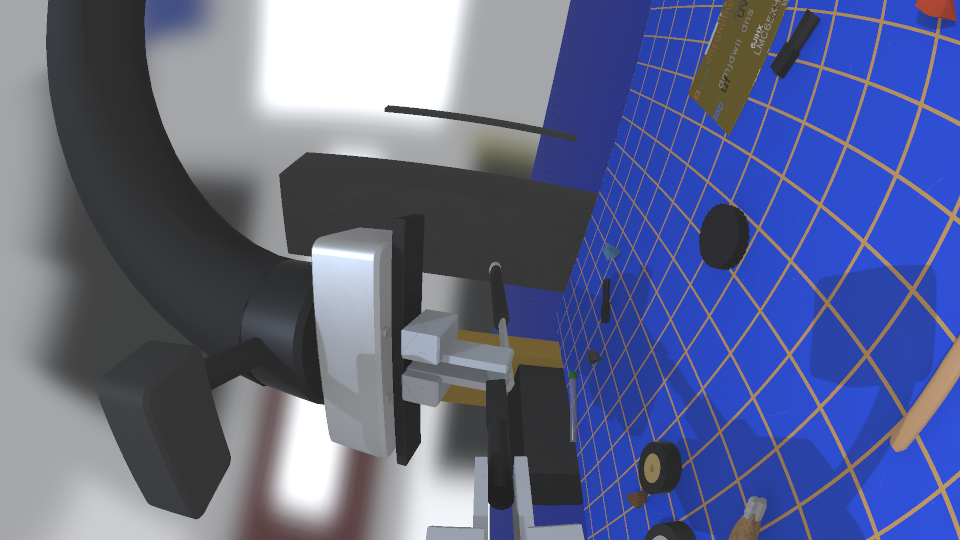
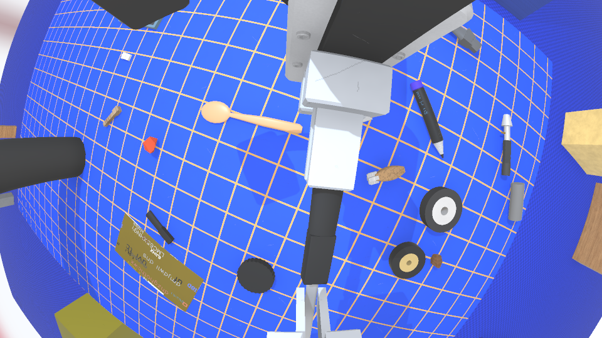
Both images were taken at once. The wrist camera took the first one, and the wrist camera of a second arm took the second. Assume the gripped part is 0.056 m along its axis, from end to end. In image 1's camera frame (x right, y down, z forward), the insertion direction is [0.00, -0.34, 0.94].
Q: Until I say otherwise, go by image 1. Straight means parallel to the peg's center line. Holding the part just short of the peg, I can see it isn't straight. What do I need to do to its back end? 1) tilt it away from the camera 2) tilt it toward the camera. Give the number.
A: 2

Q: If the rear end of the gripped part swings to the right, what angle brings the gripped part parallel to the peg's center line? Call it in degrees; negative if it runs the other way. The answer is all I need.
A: 1

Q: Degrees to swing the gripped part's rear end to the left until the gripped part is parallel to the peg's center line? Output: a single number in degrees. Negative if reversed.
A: -1

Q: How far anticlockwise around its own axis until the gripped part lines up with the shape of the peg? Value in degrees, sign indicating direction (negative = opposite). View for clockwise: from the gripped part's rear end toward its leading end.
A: -29

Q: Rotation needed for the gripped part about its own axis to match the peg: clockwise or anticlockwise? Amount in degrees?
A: 29° clockwise

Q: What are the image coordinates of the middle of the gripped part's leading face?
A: (496, 389)

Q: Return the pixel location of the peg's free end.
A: (509, 386)

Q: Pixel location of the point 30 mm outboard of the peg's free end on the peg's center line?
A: (515, 434)

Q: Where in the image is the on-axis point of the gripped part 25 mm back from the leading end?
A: (498, 431)

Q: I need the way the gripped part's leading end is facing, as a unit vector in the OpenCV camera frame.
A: [0.02, -0.37, 0.93]

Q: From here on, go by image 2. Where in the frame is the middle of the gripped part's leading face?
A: (313, 280)

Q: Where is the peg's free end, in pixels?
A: (313, 279)

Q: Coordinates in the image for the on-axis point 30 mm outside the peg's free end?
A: (319, 223)

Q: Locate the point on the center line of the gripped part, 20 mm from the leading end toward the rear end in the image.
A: (320, 242)

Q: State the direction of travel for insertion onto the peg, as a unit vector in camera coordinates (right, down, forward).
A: [-0.08, 0.99, 0.13]

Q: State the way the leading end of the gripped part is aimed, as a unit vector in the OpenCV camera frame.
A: [-0.12, 0.98, 0.14]

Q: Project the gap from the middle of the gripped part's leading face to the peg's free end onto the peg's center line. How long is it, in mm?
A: 3 mm

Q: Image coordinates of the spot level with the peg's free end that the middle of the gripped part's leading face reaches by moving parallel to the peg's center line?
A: (312, 285)

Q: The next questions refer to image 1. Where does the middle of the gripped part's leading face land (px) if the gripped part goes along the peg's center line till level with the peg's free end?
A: (496, 385)
